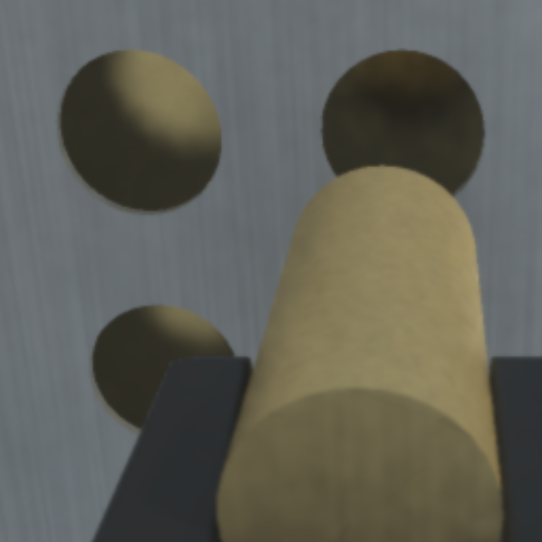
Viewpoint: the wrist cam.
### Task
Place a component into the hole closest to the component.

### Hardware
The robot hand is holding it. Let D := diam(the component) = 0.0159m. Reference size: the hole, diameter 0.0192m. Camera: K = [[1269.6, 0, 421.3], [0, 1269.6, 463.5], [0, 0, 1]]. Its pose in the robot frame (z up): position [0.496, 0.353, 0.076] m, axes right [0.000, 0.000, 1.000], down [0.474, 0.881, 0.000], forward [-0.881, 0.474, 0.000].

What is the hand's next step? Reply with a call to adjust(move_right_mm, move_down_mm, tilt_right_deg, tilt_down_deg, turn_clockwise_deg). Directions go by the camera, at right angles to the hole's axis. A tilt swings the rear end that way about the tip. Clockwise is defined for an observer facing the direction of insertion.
adjust(1.0, 0.3, 0, 0, 0)
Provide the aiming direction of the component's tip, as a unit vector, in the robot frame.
[-1.00, 0.00, 0.00]
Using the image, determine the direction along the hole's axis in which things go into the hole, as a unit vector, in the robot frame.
[-1.00, 0.00, 0.00]
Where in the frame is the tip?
(383, 257)
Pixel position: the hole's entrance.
(402, 134)
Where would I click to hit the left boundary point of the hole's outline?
(320, 134)
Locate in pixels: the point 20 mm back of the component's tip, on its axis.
(375, 349)
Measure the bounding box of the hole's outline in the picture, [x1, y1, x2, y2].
[320, 50, 484, 214]
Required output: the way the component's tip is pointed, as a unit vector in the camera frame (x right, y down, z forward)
[0.00, -0.47, 0.88]
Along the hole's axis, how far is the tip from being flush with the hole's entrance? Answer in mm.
Hard to tell from nearly end-on: probably 32 to 48 mm. A look from the side would help.
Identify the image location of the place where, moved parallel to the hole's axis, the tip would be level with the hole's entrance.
(393, 132)
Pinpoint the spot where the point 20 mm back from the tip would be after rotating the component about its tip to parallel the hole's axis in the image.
(376, 349)
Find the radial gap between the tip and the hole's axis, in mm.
1.1
